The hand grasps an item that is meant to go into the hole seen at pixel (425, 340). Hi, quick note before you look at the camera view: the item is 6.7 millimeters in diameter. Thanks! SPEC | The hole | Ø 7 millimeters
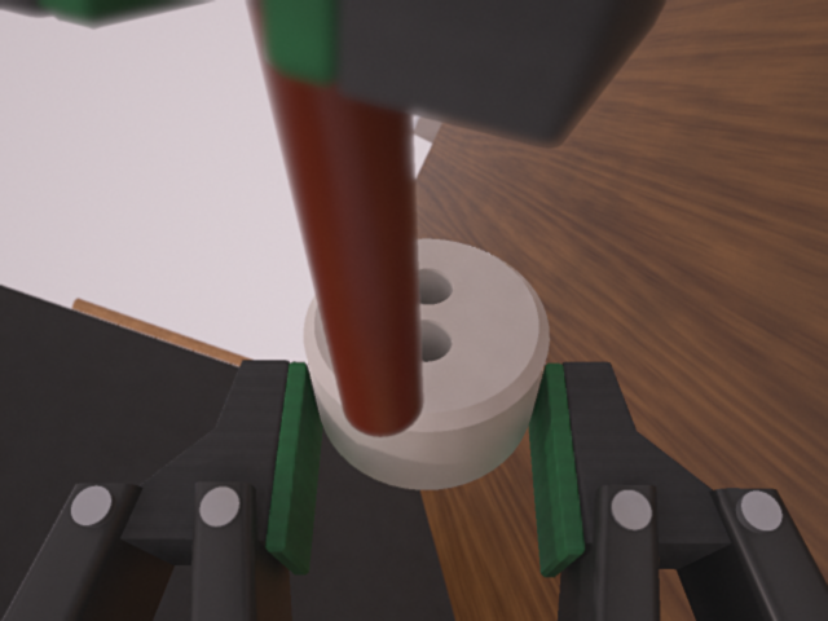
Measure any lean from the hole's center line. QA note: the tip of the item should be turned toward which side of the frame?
Left
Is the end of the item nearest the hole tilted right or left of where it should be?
right
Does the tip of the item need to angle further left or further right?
Further left
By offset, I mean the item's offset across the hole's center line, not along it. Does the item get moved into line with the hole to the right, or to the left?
right
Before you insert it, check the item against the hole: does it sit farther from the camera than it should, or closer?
Closer
